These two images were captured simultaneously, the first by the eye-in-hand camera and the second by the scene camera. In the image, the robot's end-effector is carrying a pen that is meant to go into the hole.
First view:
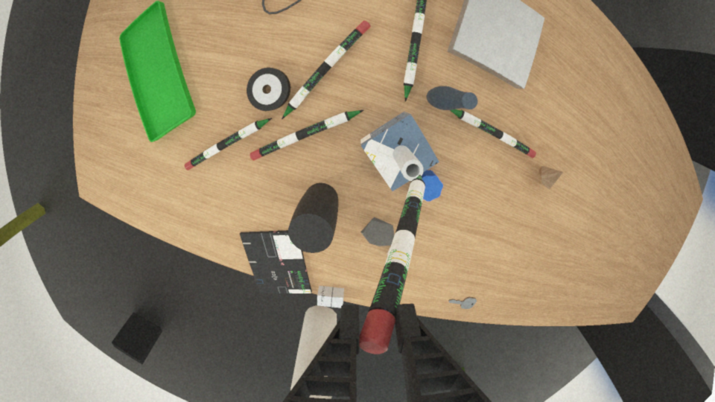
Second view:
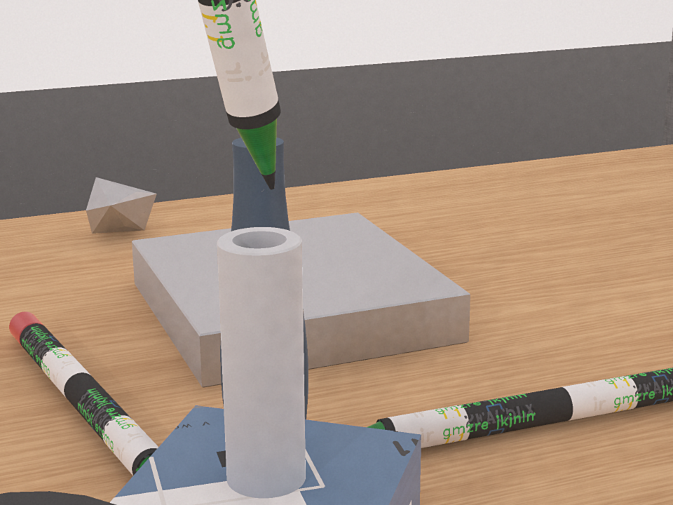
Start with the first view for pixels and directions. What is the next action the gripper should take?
Swing the pen's back end 18° right and 7° up in the image, pivoting on its leading end. Shift the pen 3.5 mm left. Then slide it straight in.
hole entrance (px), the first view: (412, 170)
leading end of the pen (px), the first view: (420, 175)
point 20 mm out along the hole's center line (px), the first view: (418, 178)
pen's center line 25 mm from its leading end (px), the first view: (416, 189)
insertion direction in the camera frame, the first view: [0.00, -0.40, 0.91]
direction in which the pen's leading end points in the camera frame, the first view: [0.30, -0.49, 0.82]
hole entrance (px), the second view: (259, 239)
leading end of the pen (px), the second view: (272, 188)
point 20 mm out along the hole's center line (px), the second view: (256, 148)
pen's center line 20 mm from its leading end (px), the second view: (252, 106)
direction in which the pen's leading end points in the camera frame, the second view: [0.17, 0.80, 0.58]
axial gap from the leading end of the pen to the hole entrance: 10.9 mm
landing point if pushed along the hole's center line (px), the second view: (273, 236)
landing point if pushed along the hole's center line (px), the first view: (417, 171)

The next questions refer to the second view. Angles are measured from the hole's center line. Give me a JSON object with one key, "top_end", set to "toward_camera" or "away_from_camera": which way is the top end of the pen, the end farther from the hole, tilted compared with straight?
{"top_end": "toward_camera"}

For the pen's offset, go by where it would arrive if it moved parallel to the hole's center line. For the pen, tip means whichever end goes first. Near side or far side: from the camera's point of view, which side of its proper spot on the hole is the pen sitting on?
Far side

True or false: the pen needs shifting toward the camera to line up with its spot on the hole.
True
